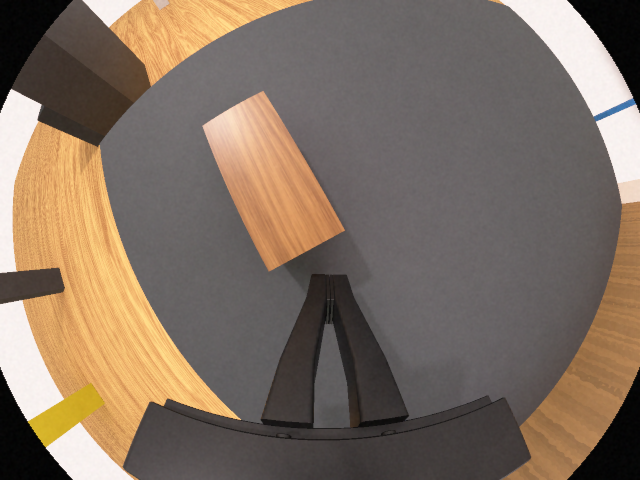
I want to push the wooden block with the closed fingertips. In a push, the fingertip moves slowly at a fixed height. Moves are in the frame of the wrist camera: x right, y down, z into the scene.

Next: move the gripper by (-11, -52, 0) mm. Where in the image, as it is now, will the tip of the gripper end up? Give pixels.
(311, 209)

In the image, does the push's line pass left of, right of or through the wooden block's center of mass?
Right of it

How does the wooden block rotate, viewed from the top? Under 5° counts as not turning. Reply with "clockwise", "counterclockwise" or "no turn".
counterclockwise

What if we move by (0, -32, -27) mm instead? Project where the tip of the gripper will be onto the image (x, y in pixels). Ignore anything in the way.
(330, 238)

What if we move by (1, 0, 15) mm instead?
(329, 282)

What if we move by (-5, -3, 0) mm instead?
(321, 282)

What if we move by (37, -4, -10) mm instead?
(386, 282)
